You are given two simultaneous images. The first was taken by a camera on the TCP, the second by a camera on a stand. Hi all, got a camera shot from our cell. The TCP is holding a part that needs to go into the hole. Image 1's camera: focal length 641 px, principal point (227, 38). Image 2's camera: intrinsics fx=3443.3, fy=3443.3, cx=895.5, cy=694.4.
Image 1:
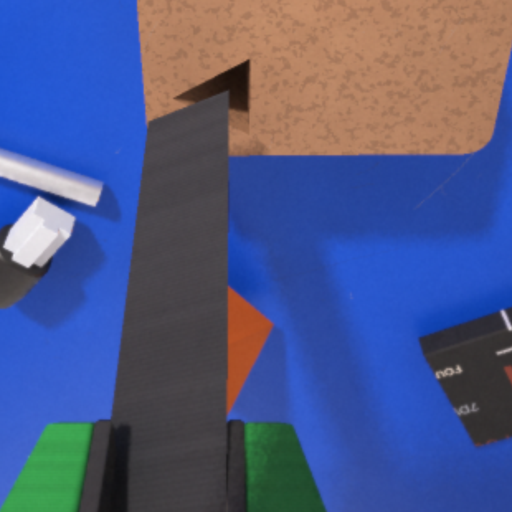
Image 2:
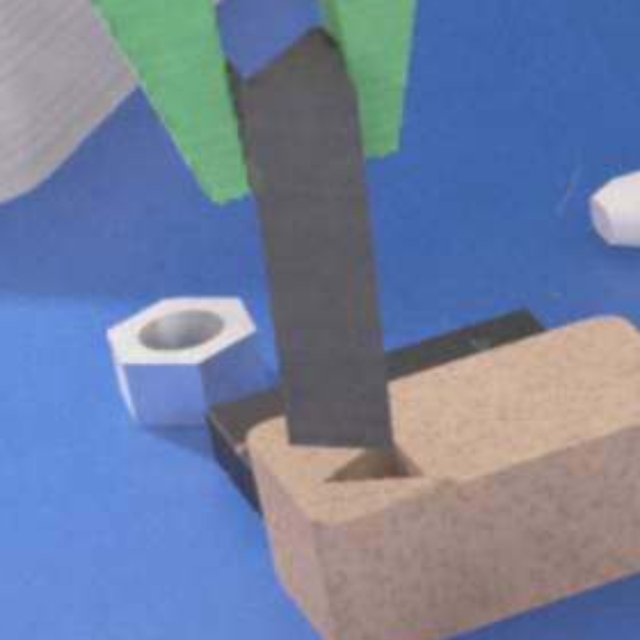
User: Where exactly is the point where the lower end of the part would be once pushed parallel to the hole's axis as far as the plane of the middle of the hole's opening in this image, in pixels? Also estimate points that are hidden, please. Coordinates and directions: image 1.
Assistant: (203, 97)

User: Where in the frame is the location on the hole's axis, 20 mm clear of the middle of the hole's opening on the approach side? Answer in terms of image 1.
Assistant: (223, 160)

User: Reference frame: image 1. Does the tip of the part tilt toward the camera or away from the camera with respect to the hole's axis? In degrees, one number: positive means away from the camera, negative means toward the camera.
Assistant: -16

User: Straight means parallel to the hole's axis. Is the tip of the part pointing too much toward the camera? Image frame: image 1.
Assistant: Yes

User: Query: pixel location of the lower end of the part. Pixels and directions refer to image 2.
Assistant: (346, 427)

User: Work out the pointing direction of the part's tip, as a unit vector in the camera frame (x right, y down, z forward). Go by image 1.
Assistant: [0.01, -0.68, 0.74]

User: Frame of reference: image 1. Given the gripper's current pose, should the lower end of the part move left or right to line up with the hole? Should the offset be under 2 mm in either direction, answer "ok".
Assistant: Right

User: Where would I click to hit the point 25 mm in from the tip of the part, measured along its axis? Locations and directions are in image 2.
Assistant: (332, 312)

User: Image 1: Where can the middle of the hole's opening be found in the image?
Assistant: (223, 98)

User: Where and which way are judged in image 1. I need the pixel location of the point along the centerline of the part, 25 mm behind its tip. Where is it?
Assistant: (196, 244)

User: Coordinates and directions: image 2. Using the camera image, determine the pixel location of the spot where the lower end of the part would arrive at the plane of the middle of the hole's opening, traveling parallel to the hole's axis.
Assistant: (355, 471)

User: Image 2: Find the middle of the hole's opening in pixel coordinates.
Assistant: (378, 464)

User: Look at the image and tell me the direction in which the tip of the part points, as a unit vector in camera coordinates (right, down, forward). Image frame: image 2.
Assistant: [-0.03, 0.67, 0.74]

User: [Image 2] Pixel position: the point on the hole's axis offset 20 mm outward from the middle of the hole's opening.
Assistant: (357, 358)

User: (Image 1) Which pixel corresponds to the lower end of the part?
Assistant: (201, 121)
